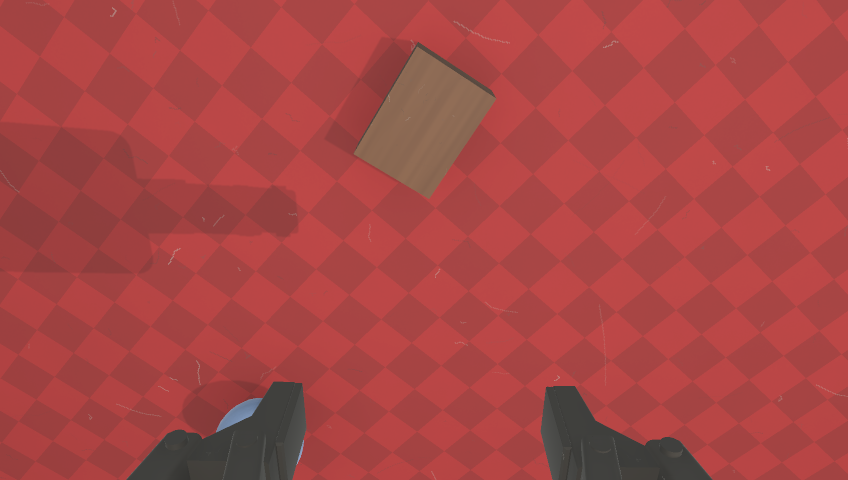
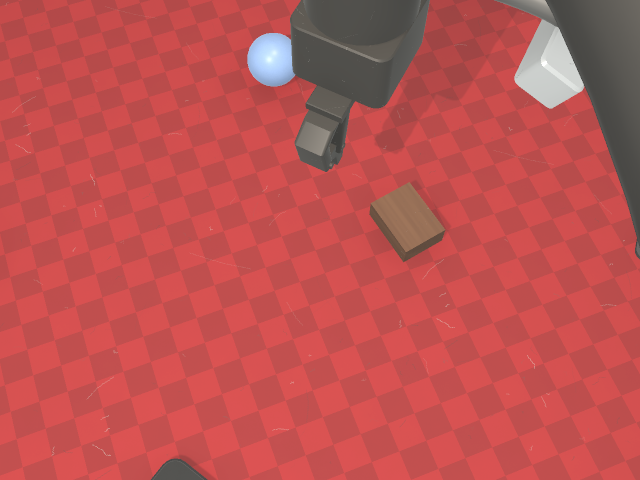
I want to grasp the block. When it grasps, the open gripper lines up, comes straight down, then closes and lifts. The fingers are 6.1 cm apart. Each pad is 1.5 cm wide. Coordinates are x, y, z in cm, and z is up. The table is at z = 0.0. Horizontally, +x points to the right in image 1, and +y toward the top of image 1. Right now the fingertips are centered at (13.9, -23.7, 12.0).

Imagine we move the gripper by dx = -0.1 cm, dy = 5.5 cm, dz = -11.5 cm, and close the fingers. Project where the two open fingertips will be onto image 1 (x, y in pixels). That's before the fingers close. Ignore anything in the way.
(348, 104) and (501, 106)

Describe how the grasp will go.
It's held firmly, and lifts cleanly.

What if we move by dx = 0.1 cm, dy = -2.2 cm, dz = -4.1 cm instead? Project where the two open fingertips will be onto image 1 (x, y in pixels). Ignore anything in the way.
(337, 374) and (518, 376)
